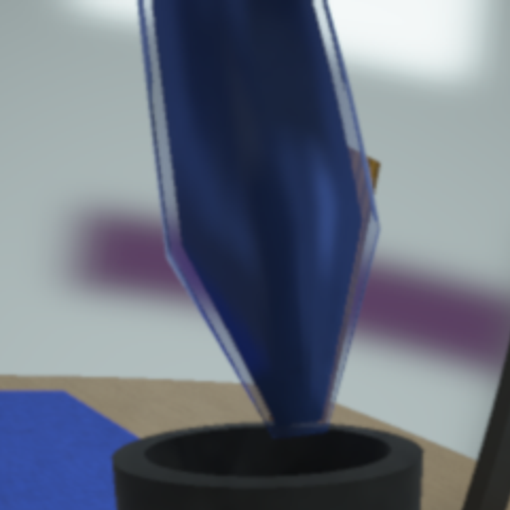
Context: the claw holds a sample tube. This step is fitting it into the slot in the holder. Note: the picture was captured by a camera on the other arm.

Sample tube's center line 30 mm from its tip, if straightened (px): [285, 39]
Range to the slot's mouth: 4.2 cm
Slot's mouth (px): [267, 446]
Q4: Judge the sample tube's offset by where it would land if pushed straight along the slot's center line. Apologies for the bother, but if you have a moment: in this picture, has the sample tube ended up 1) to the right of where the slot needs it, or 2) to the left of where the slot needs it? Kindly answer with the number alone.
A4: 1
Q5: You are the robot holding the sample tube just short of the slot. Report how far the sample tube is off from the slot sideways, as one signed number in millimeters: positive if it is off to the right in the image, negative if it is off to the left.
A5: +2.3 mm
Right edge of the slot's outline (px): [389, 445]
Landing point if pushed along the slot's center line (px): [300, 441]
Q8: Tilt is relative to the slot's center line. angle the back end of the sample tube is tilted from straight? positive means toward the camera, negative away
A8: -9°
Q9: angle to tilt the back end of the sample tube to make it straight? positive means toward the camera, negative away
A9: +9°
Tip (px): [300, 434]
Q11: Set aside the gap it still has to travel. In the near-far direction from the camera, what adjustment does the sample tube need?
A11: Move it nearer the camera.
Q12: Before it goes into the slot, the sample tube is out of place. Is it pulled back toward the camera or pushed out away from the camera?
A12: Pushed out
